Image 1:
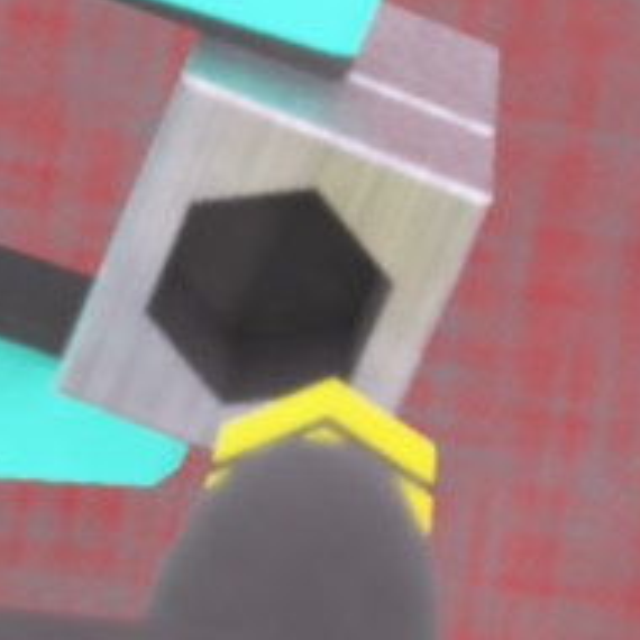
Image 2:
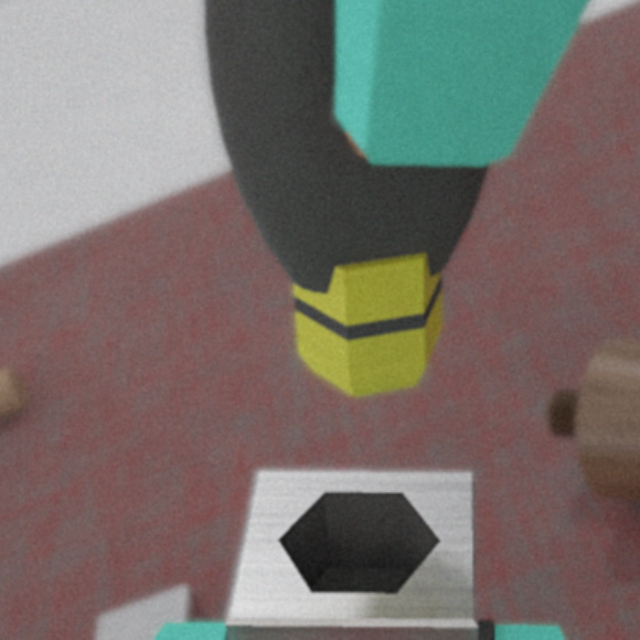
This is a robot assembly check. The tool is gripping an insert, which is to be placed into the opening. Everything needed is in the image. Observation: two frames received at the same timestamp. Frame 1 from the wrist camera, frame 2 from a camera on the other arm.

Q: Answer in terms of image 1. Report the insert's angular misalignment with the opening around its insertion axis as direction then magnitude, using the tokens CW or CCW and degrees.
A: CCW 17
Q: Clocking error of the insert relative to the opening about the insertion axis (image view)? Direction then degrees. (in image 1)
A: CCW 17 deg
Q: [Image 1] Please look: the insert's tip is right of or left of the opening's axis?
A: Right
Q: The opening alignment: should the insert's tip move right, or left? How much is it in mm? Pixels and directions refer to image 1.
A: 5 mm left
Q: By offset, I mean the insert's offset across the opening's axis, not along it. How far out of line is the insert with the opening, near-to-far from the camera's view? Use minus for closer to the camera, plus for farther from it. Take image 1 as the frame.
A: +2 mm
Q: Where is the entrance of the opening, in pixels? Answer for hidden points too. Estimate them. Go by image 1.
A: (268, 297)
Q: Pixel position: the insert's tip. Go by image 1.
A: (326, 474)
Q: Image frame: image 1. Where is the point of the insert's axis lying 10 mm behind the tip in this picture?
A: (311, 567)
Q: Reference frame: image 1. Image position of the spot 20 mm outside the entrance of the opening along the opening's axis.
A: (230, 452)
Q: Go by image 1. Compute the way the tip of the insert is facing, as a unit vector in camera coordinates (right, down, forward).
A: [0.02, -0.22, 0.98]
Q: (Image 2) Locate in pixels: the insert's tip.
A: (372, 360)
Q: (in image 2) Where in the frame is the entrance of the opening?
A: (359, 540)
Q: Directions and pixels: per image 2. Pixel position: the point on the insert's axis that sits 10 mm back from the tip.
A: (368, 259)
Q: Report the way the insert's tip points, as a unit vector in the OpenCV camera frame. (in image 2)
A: [0.00, 0.84, 0.54]
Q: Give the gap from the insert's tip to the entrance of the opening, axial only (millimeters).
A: 15
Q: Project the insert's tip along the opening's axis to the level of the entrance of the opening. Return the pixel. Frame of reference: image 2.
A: (377, 498)
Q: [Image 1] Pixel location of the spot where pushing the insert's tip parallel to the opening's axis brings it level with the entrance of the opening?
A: (347, 352)
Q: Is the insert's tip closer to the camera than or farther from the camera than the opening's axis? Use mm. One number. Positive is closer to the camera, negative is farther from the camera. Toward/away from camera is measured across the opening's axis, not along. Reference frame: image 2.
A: -5
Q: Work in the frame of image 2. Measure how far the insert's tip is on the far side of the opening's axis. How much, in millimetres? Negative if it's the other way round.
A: 5
